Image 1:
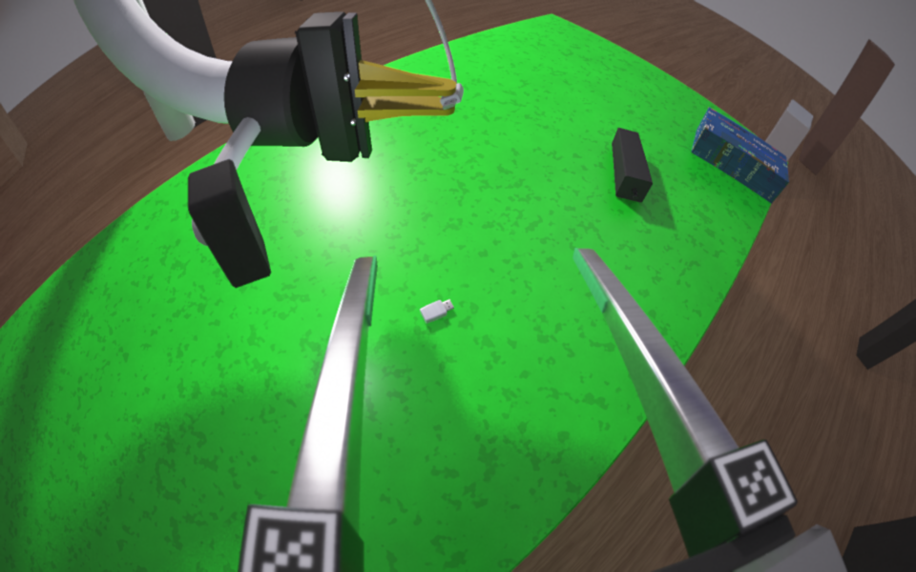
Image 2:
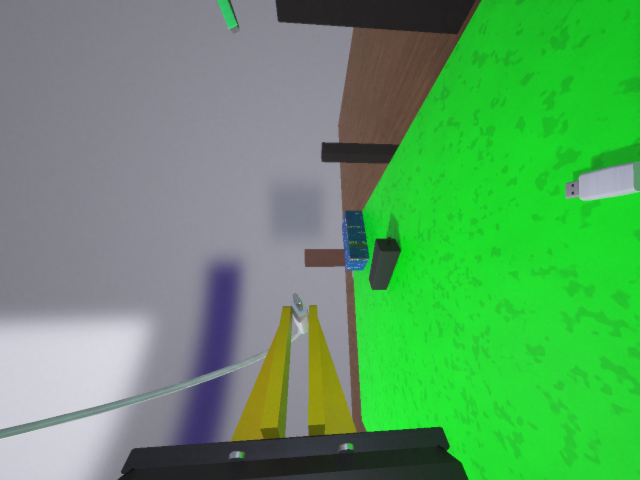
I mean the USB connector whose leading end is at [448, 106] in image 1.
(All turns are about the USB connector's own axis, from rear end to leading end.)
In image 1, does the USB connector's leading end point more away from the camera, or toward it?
toward
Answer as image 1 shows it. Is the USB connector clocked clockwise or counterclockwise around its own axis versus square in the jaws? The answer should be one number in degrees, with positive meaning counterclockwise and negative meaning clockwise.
28.7
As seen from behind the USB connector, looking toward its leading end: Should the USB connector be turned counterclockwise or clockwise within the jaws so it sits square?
counterclockwise
